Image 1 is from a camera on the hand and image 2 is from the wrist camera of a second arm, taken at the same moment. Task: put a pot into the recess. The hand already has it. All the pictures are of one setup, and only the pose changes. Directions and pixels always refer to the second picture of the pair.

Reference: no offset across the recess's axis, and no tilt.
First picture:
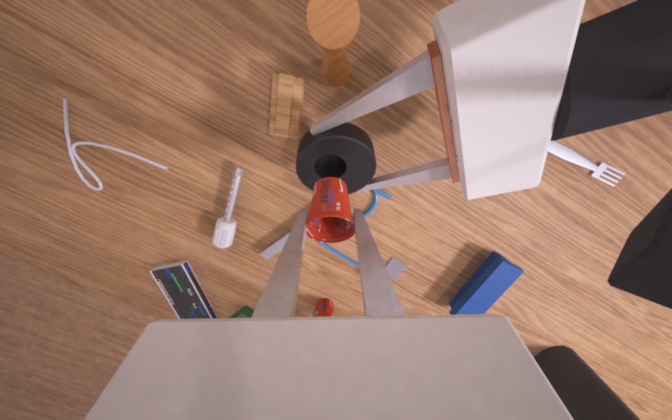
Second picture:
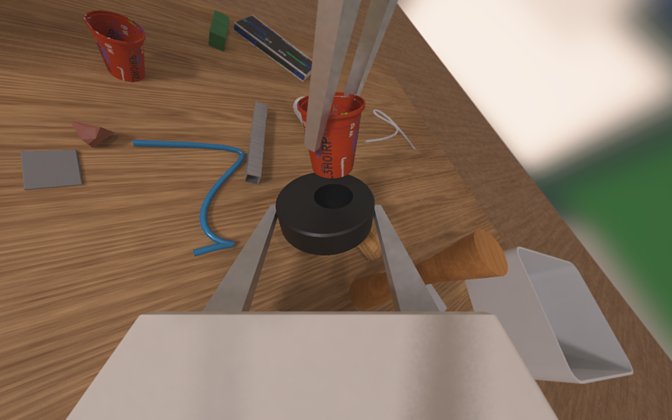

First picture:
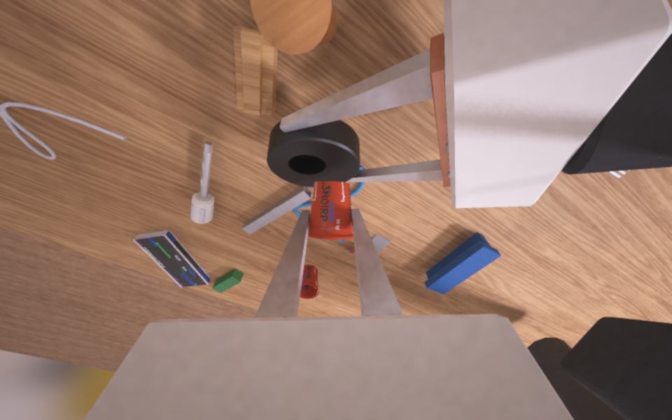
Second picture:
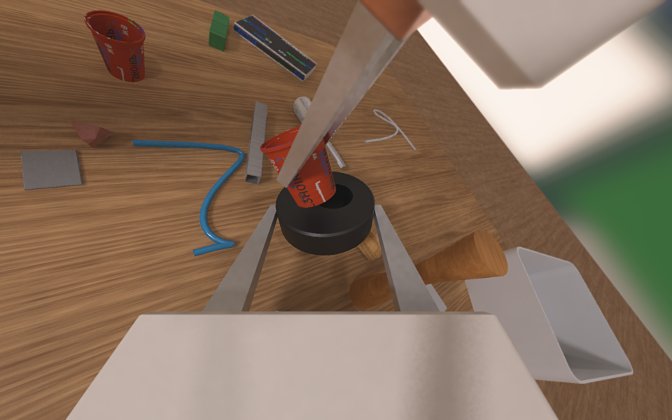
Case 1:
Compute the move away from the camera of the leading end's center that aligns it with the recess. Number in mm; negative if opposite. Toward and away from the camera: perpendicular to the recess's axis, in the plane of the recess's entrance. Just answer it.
17.0
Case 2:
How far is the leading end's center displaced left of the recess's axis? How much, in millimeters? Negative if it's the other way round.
12.8
